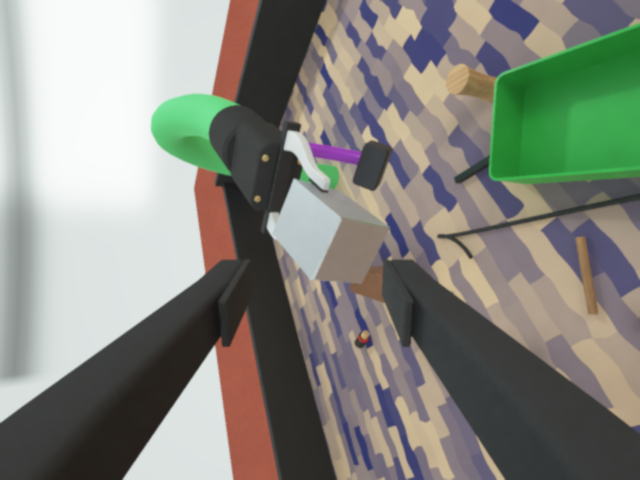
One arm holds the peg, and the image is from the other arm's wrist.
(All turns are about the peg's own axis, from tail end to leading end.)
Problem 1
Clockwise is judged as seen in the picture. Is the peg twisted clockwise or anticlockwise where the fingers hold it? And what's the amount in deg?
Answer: Clockwise, 11°
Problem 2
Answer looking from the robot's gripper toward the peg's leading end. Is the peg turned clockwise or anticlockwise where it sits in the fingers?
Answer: Anticlockwise
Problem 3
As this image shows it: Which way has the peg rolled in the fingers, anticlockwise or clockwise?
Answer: Clockwise
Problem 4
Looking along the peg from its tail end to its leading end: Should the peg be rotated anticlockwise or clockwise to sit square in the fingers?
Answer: Clockwise
